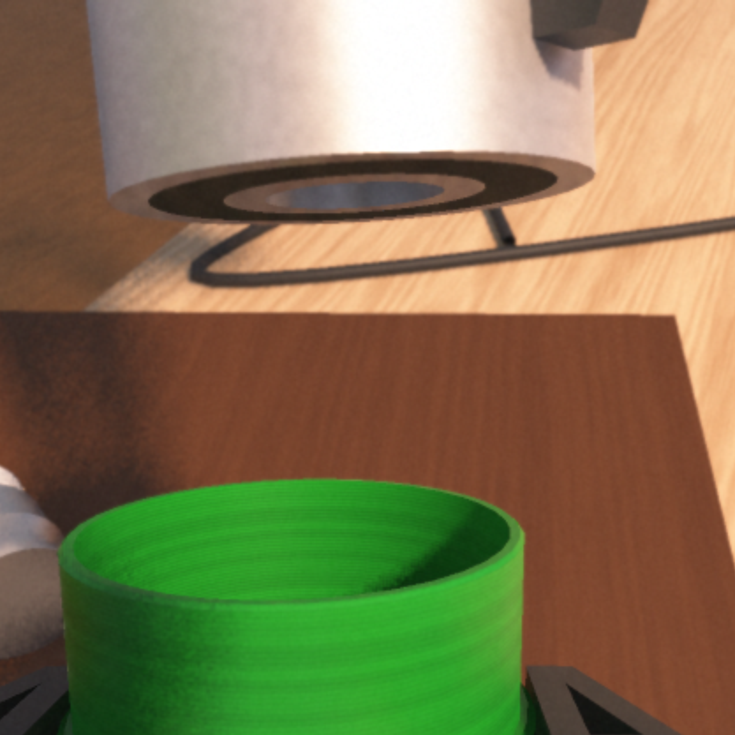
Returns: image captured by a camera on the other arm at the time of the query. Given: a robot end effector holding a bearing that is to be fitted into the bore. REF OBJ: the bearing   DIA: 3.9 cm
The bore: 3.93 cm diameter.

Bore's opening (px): [297, 526]
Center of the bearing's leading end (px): [355, 196]
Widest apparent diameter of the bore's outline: 437 px
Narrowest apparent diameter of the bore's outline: 119 px
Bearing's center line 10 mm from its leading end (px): [346, 68]
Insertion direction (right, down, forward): [0.00, 0.98, 0.21]
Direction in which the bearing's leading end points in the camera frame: [0.06, 0.99, 0.16]
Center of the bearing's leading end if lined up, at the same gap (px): [288, 199]
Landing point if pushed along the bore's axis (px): [359, 536]
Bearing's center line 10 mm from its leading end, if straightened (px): [353, 66]

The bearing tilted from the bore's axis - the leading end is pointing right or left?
Right

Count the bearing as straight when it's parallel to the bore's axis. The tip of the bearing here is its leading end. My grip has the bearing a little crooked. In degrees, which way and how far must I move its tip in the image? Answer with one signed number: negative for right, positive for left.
3°

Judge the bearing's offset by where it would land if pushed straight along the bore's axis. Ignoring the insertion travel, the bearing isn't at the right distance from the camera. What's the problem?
It's too close to the camera.

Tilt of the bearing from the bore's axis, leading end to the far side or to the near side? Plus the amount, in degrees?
3 degrees to the near side

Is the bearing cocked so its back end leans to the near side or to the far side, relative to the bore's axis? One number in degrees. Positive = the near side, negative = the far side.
-3
